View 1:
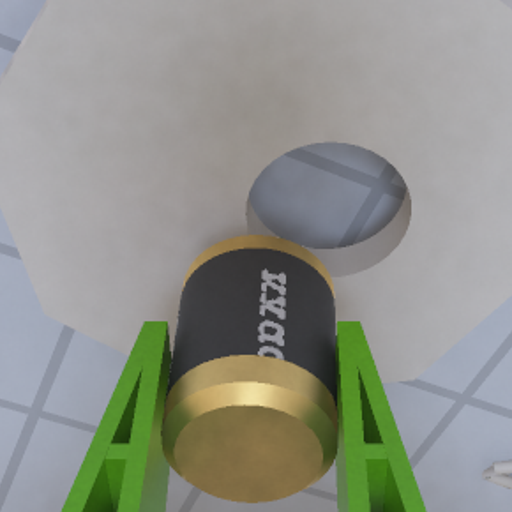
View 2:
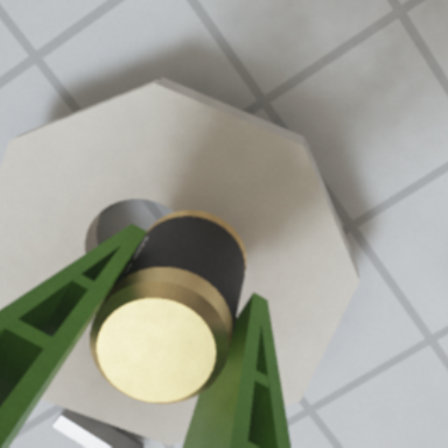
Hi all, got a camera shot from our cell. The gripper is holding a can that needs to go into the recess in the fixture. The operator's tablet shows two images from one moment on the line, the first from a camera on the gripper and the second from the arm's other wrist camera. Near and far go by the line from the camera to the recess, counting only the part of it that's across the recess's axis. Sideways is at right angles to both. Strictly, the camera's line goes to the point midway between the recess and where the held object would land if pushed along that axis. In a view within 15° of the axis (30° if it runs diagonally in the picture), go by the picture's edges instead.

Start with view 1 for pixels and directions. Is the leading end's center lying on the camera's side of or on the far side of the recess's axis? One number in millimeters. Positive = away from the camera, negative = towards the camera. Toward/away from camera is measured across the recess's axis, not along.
+9.1

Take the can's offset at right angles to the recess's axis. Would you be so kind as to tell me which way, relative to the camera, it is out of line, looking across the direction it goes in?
Away from the camera

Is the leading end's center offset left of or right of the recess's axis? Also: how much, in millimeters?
left, 10.9 mm

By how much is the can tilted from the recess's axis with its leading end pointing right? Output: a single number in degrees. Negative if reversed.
+1

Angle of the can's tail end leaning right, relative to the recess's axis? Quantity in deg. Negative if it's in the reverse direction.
-1

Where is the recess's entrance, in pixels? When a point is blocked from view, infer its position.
(328, 213)

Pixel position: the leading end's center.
(259, 287)

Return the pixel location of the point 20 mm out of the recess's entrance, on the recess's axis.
(332, 297)

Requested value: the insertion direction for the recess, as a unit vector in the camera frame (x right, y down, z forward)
[0.00, -0.66, 0.75]

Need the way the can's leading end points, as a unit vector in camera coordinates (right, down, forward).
[0.02, -0.66, 0.75]

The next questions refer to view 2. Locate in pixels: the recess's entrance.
(140, 250)

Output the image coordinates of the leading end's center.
(194, 256)

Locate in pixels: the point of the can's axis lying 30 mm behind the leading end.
(162, 335)

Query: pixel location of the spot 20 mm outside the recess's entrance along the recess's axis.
(111, 294)

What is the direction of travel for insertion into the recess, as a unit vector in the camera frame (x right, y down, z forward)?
[0.00, -0.22, 0.97]

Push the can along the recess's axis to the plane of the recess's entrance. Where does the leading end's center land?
(200, 242)

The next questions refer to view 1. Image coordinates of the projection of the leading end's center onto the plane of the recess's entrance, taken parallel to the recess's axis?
(259, 260)
